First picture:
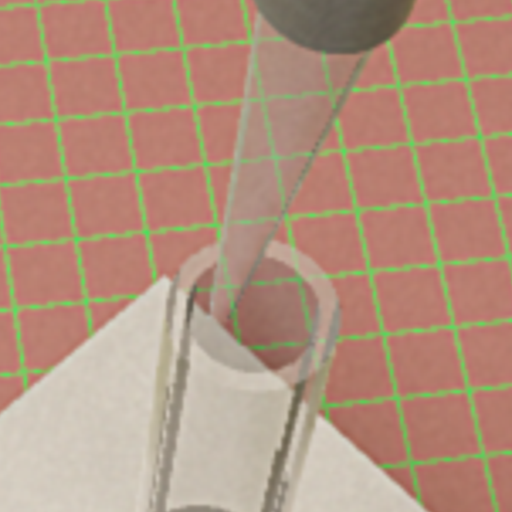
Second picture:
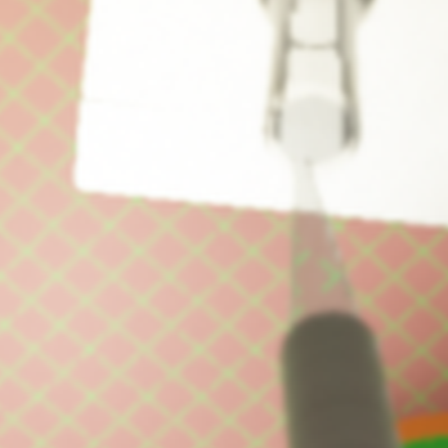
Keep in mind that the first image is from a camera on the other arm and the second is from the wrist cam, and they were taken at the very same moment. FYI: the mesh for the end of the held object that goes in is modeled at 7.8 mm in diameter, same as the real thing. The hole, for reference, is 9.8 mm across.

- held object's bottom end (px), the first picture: (220, 313)
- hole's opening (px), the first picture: (253, 313)
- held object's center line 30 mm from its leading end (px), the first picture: (290, 103)
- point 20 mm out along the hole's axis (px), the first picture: (283, 165)
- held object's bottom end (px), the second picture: (300, 156)
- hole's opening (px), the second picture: (311, 130)
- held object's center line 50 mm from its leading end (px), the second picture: (334, 390)
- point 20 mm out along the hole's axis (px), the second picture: (309, 203)
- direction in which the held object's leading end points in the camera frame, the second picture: [-0.07, -0.36, 0.93]
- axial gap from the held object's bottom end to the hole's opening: 2.0 mm
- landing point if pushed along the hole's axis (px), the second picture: (301, 149)
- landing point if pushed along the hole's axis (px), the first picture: (217, 327)

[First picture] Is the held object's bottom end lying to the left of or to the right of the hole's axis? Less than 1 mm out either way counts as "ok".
left

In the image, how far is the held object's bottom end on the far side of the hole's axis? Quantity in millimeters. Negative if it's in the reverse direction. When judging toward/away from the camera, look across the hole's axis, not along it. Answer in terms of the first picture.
-1.7

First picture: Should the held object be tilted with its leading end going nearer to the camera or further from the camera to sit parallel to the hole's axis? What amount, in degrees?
nearer, 3°

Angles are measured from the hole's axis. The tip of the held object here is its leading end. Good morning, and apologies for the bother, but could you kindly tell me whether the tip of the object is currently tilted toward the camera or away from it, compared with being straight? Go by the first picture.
Away

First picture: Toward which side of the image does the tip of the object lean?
Left

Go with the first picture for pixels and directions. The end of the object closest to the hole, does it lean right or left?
It leans left.

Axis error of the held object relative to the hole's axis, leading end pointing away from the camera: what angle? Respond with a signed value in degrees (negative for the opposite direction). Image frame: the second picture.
-1
